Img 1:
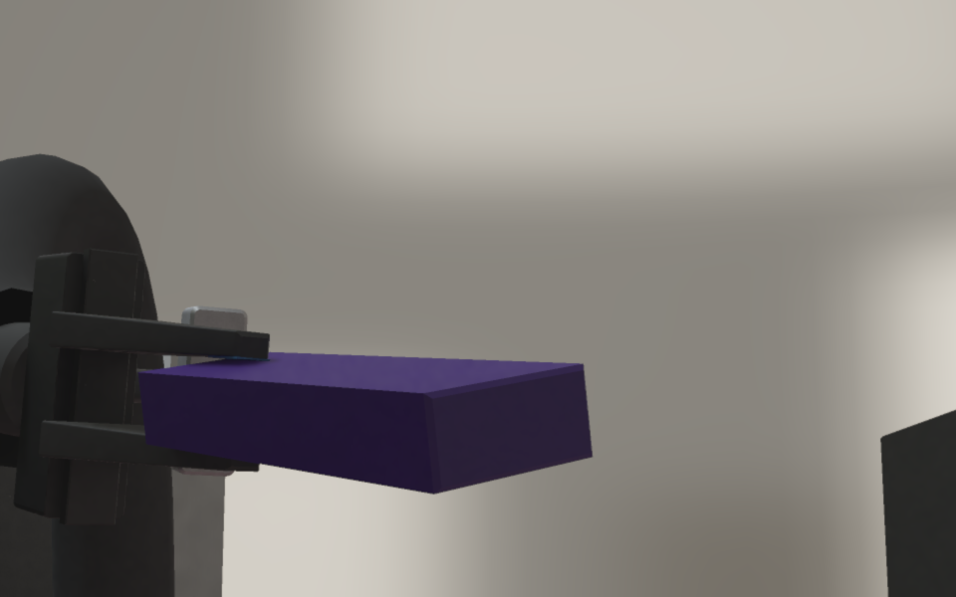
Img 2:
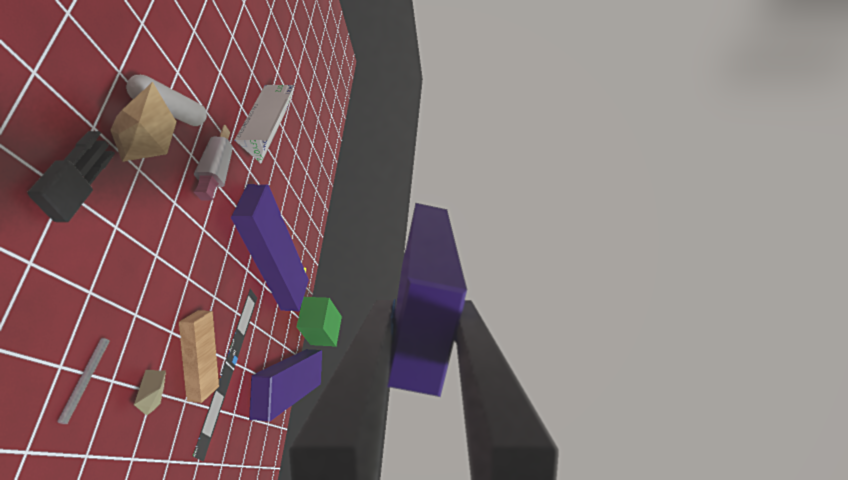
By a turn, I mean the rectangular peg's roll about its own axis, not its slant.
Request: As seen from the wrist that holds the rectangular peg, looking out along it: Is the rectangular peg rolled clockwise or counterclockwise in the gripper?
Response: clockwise

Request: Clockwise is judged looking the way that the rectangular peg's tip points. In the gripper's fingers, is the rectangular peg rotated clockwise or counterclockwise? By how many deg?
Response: clockwise, 12°

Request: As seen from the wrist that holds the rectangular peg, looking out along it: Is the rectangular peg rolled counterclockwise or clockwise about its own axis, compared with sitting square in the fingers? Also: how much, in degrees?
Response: clockwise, 12°
